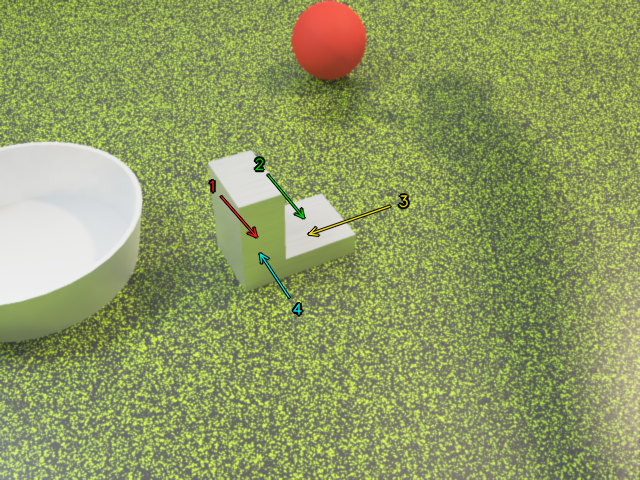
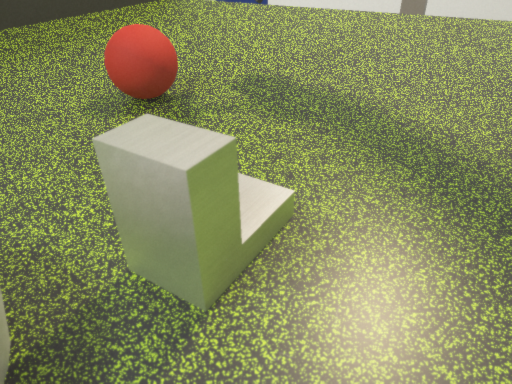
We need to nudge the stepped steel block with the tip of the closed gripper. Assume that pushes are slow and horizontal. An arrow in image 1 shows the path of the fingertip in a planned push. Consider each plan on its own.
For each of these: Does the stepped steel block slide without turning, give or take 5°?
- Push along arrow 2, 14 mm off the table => No.
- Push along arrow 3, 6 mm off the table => Yes.
